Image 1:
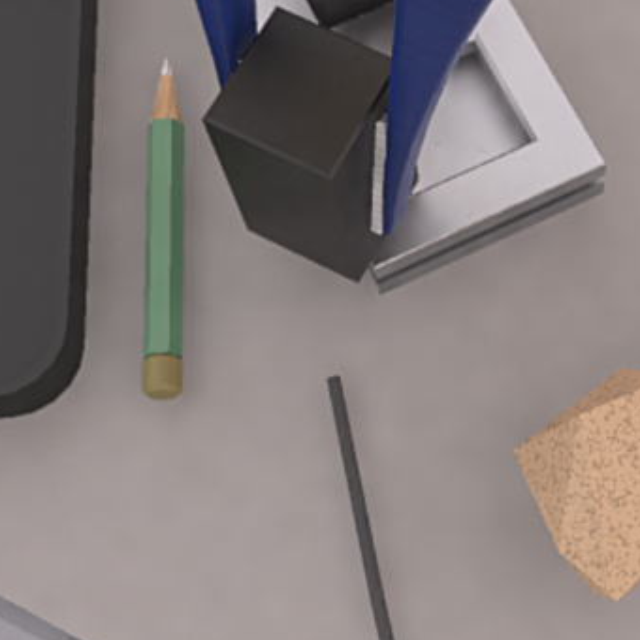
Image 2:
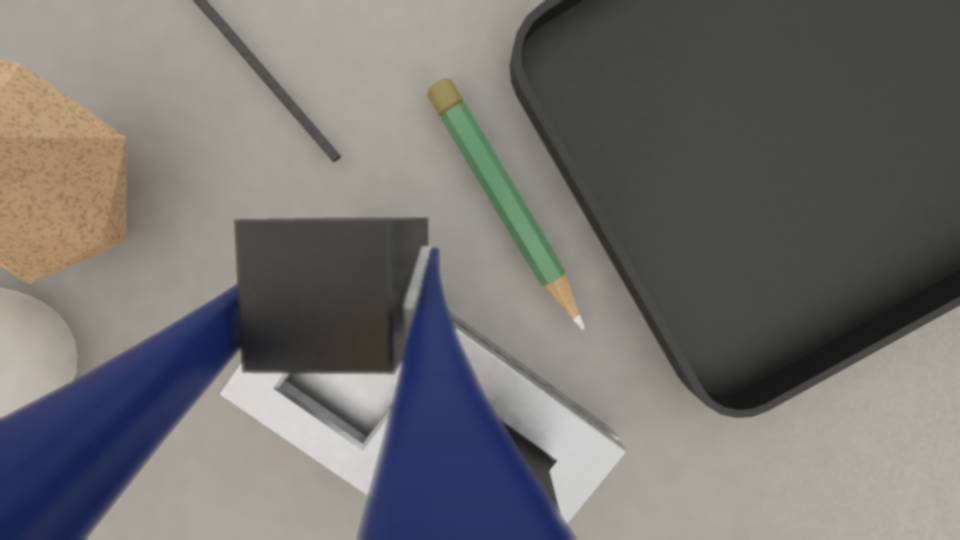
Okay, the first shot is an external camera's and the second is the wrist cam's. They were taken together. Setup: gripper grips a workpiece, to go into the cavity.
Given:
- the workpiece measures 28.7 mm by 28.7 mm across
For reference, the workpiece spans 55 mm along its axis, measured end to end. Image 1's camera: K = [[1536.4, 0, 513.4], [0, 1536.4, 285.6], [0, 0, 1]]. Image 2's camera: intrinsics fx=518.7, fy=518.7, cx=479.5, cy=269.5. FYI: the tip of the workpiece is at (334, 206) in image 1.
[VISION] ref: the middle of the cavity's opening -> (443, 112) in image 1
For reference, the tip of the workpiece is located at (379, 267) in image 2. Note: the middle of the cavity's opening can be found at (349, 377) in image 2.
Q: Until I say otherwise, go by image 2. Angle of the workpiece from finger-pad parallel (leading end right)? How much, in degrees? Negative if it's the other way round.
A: 1
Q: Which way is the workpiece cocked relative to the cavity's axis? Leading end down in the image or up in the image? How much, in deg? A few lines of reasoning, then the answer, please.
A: Leading end at (379, 267)
50 mm back along its center line: (323, 293)
If it were straight, that would be at (328, 297)
The difference has a component of 4.0 px up in the image
At about 5.11 px/mm, that's 4.0 / 5.11 = 0.8 mm
Its back end leans asin(0.8 / 50) = 1° that way, so its leading end points down in the image
Answer: Down, 1°
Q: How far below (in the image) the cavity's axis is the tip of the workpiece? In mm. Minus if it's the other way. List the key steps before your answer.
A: Leading end at (379, 267), cavity at (349, 377)
Gap along the axis ≈ 1.9 mm
Pushed straight in, it lands at (381, 266)
Its miss has a component of 110.9 px up in the image
Scale that way ≈ 3.31 px/mm
Offset = 110.9 / 3.31 = 33.5 mm
Answer: -33.5
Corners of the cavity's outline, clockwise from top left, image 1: (357, 87), (474, 36), (532, 138), (412, 192)
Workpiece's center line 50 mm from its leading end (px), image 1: (306, 102)
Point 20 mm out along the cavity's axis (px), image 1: (439, 69)
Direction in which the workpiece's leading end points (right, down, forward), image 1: [0.00, 0.36, 0.93]
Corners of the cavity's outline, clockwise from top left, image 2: (335, 306), (420, 367), (361, 446), (277, 387)
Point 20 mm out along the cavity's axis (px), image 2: (329, 402)
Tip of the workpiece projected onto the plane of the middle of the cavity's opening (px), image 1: (335, 209)
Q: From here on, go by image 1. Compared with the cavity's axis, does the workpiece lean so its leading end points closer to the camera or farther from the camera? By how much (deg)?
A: Farther, 1°
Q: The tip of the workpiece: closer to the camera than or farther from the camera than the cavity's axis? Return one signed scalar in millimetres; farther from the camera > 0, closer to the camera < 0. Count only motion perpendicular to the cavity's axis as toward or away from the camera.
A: -19.9
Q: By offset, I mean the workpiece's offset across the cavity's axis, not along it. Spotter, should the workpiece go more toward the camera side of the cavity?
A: No
